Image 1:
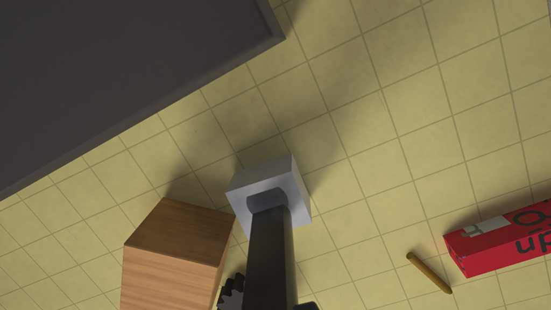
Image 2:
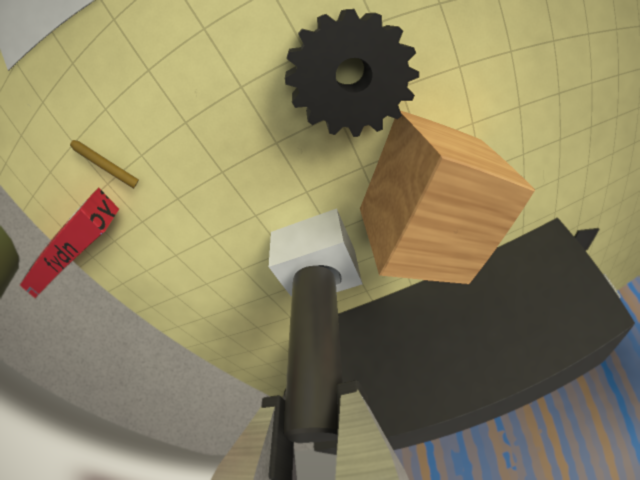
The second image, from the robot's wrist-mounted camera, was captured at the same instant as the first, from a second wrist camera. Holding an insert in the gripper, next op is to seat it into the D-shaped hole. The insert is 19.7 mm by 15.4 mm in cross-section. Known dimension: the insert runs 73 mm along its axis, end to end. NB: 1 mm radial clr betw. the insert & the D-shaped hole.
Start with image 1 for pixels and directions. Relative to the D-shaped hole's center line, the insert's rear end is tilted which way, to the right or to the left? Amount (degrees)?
4.0° right
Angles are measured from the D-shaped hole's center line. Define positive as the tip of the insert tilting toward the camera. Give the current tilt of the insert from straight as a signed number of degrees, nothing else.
2.8
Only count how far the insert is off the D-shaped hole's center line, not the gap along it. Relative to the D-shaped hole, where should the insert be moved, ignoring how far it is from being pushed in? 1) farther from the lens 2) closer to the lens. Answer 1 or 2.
2
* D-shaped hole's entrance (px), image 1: (267, 202)
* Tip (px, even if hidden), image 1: (271, 216)
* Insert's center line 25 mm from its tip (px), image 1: (271, 252)
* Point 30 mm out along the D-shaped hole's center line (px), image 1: (260, 240)
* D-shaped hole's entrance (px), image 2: (319, 280)
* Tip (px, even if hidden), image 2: (314, 279)
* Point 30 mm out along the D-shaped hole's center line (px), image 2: (324, 334)
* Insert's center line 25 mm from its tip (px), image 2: (314, 323)
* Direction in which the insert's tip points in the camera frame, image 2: [-0.01, -0.62, 0.79]
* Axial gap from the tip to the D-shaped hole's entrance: 3.8 mm
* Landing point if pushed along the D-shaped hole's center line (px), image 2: (313, 273)
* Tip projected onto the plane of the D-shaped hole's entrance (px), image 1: (272, 212)
